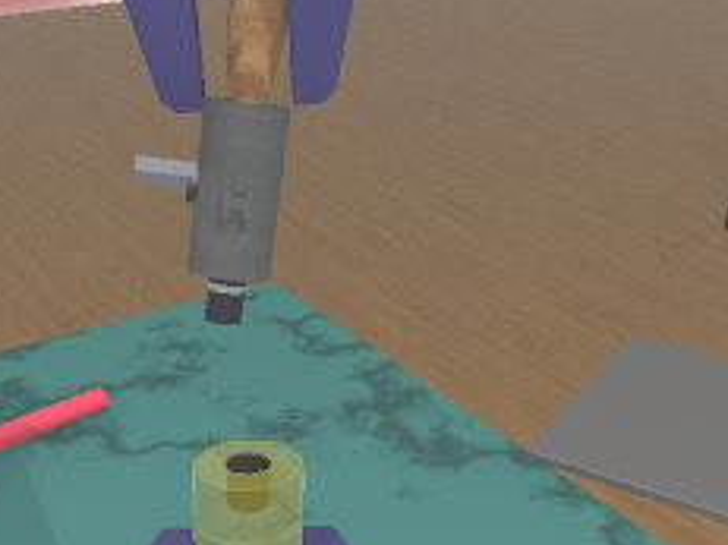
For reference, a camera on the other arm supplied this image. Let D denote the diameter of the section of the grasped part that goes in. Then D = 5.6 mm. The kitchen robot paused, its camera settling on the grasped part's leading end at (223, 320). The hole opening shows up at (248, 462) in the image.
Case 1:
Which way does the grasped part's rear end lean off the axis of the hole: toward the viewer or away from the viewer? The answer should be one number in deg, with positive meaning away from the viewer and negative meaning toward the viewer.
5

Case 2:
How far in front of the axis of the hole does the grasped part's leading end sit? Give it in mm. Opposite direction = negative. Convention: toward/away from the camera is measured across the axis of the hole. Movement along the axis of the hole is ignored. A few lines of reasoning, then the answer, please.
Tip at (223, 320), hole at (248, 462)
Gap along the axis ≈ 23.1 mm
Pushed straight in, it lands at (225, 467)
Its miss has a component of 4.6 px toward the viewer
Scale that way ≈ 2.97 px/mm
Offset = 4.6 / 2.97 = 1.5 mm
So: 1.5

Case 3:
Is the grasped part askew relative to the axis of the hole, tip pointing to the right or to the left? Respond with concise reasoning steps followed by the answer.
Tip at (223, 320)
30 mm back along its center line: (248, 98)
If it were straight, that would be at (219, 98)
The difference has a component of 29.3 px to the right
At about 7.7 px/mm, that's 29.3 / 7.7 = 3.8 mm
Its rear end leans asin(3.8 / 30) = 7° that way, so its tip points to the left
So: Left
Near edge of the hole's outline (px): (248, 472)
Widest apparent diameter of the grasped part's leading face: 40 px
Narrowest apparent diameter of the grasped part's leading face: 9 px
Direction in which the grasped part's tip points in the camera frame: [-0.13, 0.94, 0.32]
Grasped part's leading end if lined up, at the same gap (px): (246, 316)
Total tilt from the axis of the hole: 9 degrees
